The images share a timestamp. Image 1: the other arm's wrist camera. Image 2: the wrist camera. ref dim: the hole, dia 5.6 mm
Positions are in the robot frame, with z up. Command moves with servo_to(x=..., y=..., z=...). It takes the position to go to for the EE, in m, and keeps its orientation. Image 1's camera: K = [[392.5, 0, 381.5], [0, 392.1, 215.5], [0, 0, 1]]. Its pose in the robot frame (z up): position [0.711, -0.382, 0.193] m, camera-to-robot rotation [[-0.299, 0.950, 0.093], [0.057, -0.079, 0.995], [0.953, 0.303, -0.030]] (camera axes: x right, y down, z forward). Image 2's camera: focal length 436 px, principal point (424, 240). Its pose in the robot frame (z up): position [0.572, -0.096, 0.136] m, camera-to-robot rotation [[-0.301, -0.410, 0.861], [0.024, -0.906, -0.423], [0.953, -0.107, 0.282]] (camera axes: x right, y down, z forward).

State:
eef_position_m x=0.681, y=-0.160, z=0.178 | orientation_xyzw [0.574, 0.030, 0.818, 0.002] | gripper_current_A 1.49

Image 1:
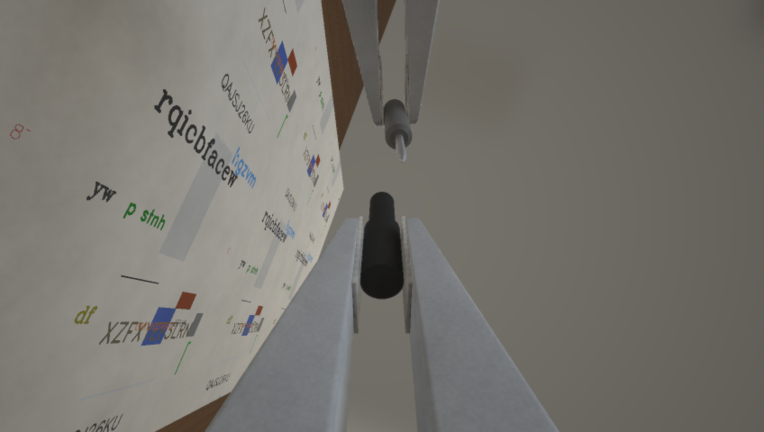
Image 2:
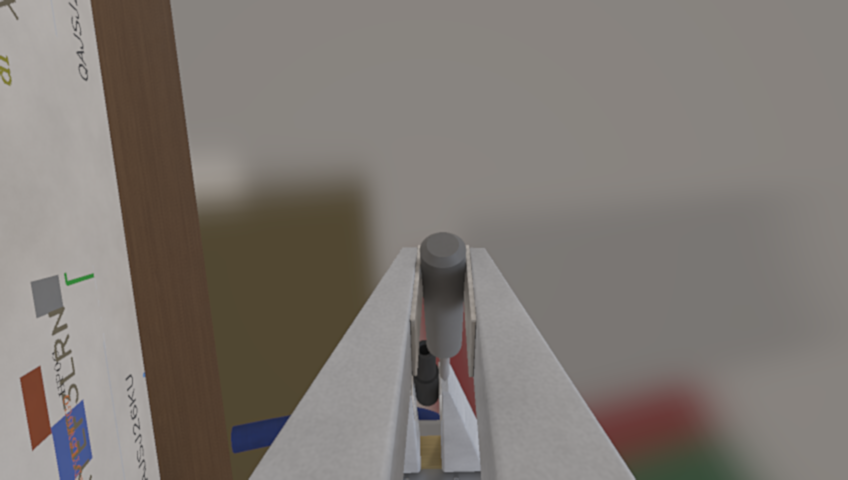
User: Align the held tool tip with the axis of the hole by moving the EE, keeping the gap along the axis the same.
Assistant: servo_to(x=0.698, y=-0.154, z=0.174)
